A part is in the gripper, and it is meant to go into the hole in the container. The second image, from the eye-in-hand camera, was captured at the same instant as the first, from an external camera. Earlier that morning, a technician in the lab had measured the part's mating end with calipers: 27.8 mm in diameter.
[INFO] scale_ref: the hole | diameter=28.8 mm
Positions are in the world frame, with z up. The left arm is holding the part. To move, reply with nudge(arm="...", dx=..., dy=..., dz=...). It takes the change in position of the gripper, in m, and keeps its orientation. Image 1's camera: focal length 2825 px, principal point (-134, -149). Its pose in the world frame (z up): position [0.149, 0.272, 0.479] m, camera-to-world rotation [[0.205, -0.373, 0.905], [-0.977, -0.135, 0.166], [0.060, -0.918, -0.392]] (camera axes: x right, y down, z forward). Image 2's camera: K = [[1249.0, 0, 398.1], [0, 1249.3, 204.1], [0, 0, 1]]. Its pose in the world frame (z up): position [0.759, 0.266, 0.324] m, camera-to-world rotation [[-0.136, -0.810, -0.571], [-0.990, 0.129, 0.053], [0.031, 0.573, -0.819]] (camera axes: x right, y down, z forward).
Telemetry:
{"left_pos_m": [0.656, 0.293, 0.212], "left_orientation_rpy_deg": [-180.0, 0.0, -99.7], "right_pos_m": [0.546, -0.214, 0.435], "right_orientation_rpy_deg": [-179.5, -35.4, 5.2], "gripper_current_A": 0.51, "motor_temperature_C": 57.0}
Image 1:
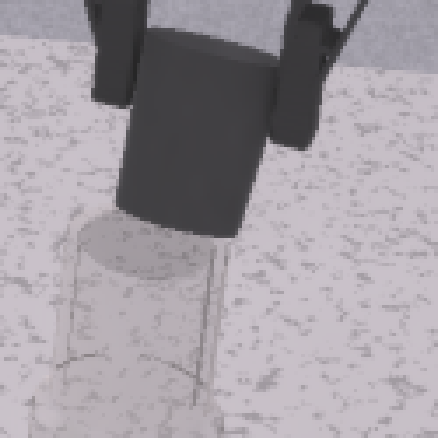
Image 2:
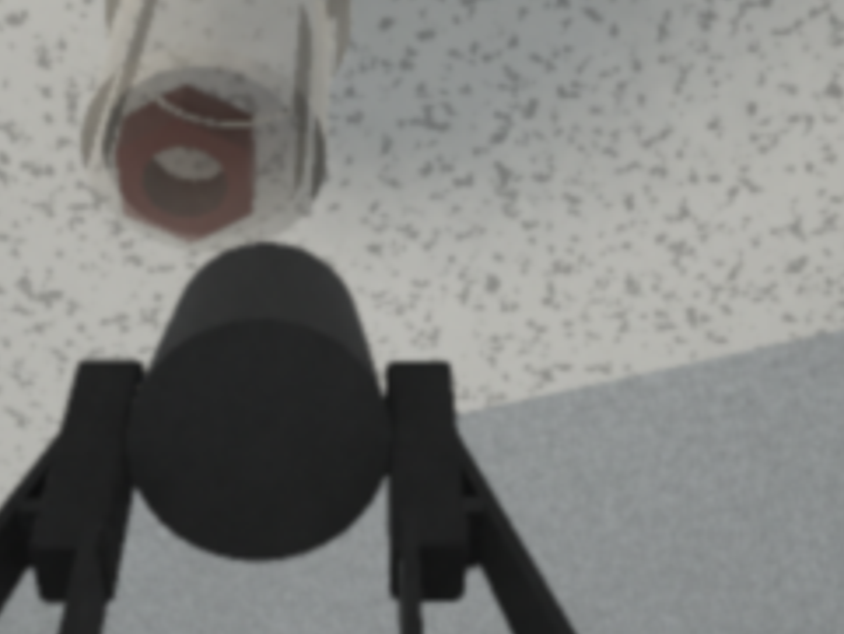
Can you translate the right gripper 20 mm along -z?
nudge(arm="right", dx=0.000, dy=0.000, dz=-0.020)
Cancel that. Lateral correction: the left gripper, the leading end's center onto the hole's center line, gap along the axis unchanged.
nudge(arm="left", dx=0.019, dy=0.006, dz=0.000)
